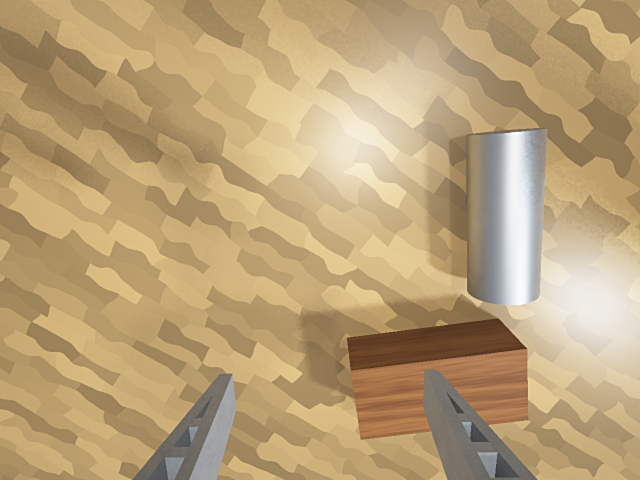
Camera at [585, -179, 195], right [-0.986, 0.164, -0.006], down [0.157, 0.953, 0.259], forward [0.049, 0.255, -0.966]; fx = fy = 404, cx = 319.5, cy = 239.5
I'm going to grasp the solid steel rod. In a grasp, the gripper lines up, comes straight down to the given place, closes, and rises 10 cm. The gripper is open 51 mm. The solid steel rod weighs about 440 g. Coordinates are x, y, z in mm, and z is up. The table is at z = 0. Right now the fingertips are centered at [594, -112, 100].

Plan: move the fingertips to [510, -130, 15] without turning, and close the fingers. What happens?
It's held firmly, and lifts cleanly.

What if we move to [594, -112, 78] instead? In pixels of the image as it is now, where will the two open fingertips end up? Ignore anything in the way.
[248, 348] and [406, 345]

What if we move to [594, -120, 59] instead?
[253, 303] and [393, 300]

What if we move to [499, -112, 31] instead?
[487, 259] and [608, 256]

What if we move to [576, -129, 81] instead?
[293, 298] and [462, 295]

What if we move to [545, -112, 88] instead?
[407, 344] and [583, 340]

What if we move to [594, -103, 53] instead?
[265, 336] and [396, 334]
